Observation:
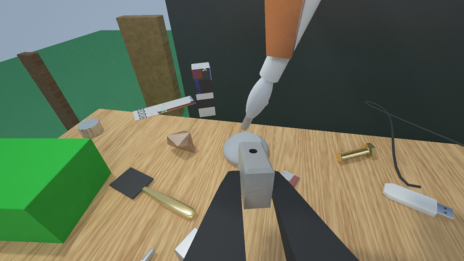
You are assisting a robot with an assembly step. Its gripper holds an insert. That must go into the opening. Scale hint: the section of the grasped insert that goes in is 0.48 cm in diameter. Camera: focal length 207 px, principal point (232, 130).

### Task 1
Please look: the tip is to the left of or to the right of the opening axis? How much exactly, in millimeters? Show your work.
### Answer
Tip at (243, 128), opening at (253, 151)
Gap along the axis ≈ 11.8 mm
Pushed straight in, it lands at (243, 144)
Its miss has a component of 10.3 px to the left
Scale that way ≈ 1.57 px/mm
Offset = 10.3 / 1.57 = 6.6 mm
=> left, 6.6 mm
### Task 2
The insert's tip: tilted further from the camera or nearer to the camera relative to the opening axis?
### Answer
further
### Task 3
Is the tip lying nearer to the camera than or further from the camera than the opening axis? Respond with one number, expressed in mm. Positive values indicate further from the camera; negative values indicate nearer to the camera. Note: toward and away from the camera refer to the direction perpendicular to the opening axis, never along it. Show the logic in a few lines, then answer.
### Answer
Tip at (243, 128), opening at (253, 151)
Gap along the axis ≈ 11.8 mm
Pushed straight in, it lands at (243, 144)
Its miss has a component of 5.6 px further from the camera
Scale that way ≈ 0.83 px/mm
Offset = 5.6 / 0.83 = 6.7 mm
=> 6.7
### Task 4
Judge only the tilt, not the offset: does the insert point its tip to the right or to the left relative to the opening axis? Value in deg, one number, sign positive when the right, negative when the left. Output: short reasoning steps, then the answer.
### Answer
Tip at (243, 128)
30 mm back along its center line: (262, 89)
If it were straight, that would be at (245, 81)
The difference has a component of 17.7 px to the right
At about 1.83 px/mm, that's 17.7 / 1.83 = 9.7 mm
Its tail end leans asin(9.7 / 30) = 19° that way, so its tip points to the left
=> -19
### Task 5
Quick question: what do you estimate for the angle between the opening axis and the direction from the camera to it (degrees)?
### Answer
57°
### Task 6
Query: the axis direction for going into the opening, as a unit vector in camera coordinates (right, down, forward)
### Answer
[-0.01, 0.89, 0.46]
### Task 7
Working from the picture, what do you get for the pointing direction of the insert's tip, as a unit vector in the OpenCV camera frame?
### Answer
[-0.31, 0.70, 0.65]
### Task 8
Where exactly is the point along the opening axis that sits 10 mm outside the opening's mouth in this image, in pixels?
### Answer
(254, 137)
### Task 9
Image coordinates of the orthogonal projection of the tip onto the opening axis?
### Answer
(254, 134)
